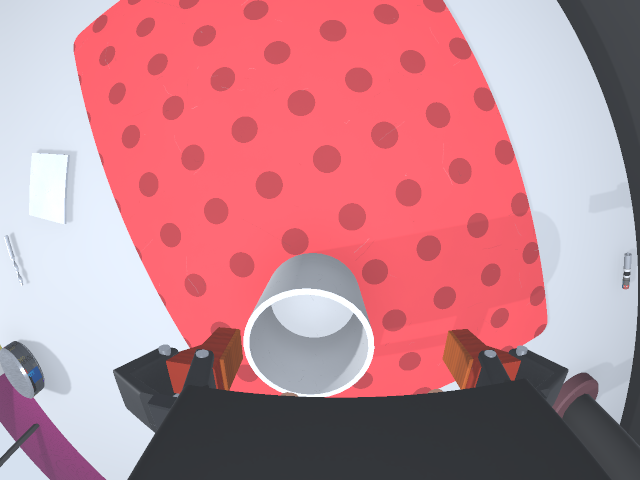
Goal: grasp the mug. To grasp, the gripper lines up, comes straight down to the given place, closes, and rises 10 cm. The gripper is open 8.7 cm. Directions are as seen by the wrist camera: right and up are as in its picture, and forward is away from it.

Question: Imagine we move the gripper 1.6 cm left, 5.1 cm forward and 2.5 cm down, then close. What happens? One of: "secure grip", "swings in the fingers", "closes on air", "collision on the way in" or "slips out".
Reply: secure grip

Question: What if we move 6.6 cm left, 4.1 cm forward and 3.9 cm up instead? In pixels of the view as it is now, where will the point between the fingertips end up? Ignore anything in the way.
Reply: (219, 250)

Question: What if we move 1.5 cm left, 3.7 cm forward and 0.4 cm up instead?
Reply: (311, 318)

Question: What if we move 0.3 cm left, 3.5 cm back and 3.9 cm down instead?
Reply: (341, 477)

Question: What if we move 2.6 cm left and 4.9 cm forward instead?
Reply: (293, 318)

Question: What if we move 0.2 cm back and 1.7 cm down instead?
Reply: (345, 387)

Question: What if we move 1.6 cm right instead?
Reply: (383, 347)

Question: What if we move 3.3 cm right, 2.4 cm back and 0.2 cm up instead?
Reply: (443, 360)

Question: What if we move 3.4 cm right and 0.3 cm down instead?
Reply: (423, 351)
